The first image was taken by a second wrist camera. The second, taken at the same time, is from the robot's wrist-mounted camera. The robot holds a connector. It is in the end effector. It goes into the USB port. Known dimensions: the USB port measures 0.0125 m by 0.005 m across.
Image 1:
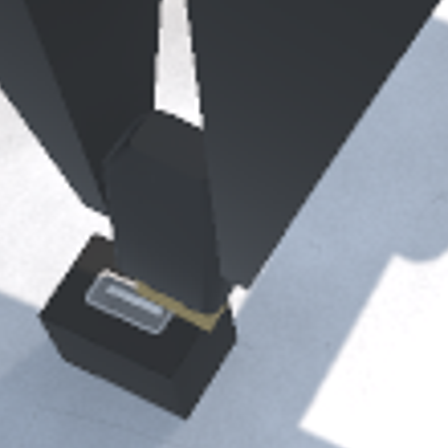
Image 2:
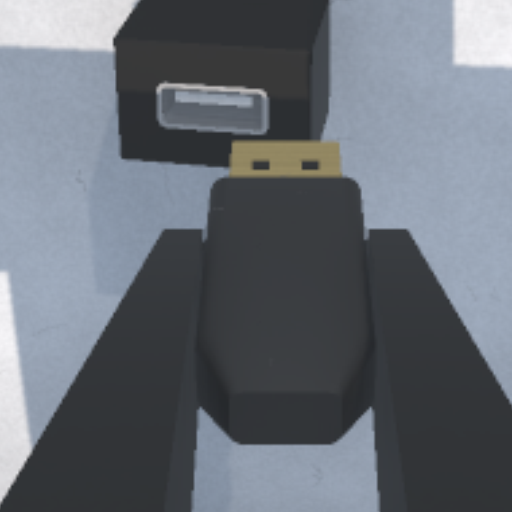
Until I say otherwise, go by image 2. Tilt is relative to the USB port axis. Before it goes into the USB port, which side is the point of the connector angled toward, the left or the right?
It's angled toward the left.
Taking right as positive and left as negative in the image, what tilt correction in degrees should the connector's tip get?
8°
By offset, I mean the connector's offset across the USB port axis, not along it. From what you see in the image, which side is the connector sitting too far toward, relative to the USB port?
The right
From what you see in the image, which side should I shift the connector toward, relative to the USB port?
The left
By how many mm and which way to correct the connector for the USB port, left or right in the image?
10.0 mm left
